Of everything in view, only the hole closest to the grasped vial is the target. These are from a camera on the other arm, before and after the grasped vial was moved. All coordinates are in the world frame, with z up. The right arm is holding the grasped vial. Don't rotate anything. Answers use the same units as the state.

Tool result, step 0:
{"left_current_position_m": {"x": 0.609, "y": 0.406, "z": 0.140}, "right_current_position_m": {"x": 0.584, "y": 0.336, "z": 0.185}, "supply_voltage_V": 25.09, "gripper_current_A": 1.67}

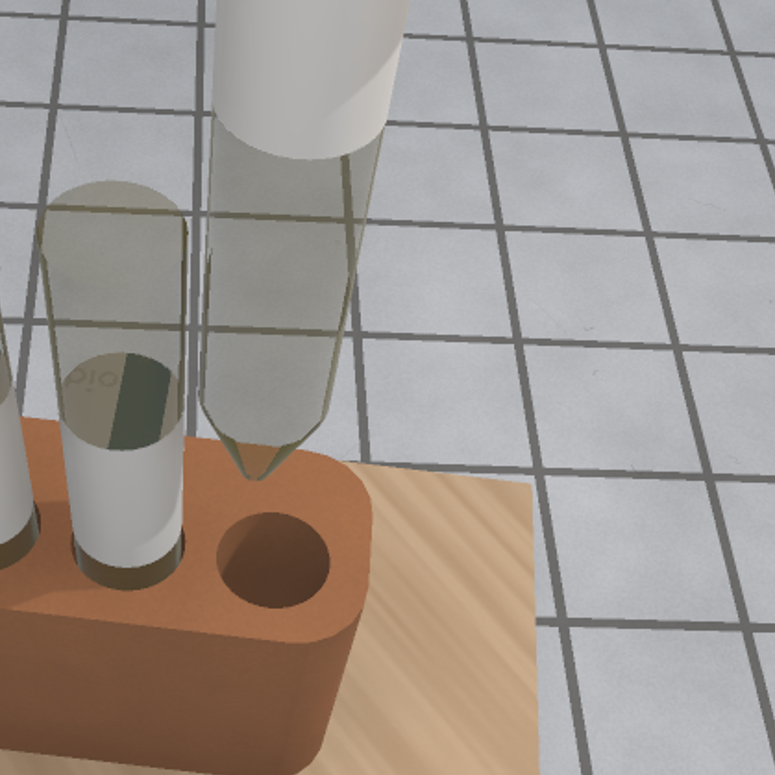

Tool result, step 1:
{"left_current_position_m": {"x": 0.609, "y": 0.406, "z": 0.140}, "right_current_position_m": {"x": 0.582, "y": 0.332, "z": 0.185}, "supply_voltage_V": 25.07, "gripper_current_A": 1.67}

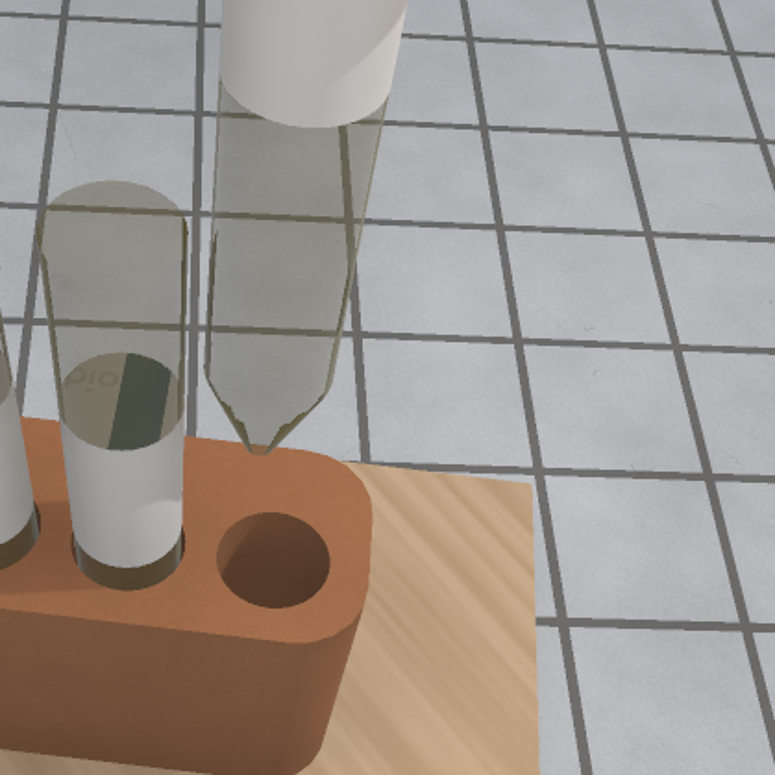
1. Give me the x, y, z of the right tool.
{"x": 0.582, "y": 0.332, "z": 0.185}
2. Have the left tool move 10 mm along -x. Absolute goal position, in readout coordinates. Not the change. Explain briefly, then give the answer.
Now at {"x": 0.609, "y": 0.406, "z": 0.140}
Move by {"x": -0.010, "y": 0.000, "z": 0.000}
x: 0.609 - 0.010 = 0.599
y: 0.406 + 0.000 = 0.406
z: 0.140 + 0.000 = 0.140
So: {"x": 0.599, "y": 0.406, "z": 0.140}
